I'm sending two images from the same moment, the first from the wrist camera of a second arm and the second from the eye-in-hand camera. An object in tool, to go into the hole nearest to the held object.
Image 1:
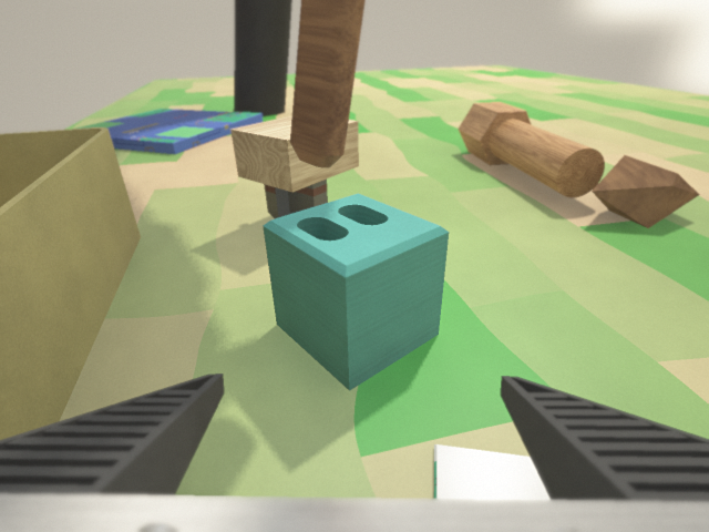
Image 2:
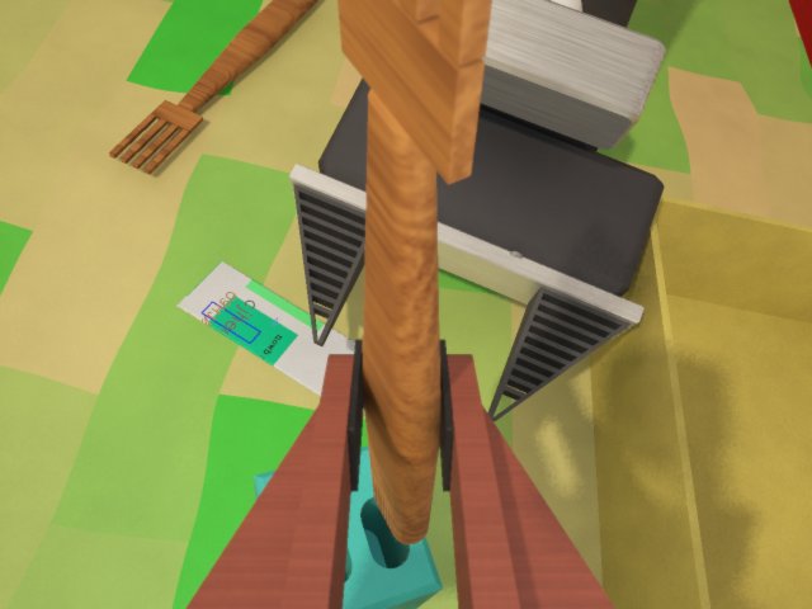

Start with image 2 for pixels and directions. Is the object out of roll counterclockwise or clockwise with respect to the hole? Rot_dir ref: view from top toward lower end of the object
counterclockwise
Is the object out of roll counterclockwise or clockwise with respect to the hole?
counterclockwise
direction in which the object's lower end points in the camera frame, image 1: [-0.15, 0.88, 0.45]
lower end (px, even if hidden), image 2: [400, 513]
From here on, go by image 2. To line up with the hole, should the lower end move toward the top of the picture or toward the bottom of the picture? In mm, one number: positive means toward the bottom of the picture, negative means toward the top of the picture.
-0.6
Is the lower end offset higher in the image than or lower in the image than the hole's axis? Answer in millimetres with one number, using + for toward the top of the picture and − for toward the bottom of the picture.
-0.6
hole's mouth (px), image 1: [322, 228]
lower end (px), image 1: [314, 162]
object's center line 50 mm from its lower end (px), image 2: [400, 426]
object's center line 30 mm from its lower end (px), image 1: [328, 35]
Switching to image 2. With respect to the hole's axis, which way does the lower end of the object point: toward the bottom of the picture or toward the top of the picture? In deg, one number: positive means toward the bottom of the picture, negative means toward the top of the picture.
0.9
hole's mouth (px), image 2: [384, 531]
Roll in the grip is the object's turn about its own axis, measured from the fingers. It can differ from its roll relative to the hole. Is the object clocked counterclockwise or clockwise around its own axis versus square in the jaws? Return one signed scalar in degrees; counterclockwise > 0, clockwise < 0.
28.4
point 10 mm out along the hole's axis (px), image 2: [391, 521]
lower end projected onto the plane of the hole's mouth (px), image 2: [387, 533]
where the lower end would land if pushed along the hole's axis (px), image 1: [319, 227]
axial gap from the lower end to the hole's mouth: 19.0 mm
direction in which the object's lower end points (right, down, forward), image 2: [0.00, 0.55, 0.83]
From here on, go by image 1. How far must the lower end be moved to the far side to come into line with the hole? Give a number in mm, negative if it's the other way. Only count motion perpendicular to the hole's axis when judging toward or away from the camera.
-0.4
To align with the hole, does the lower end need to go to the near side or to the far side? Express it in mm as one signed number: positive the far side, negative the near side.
-0.4
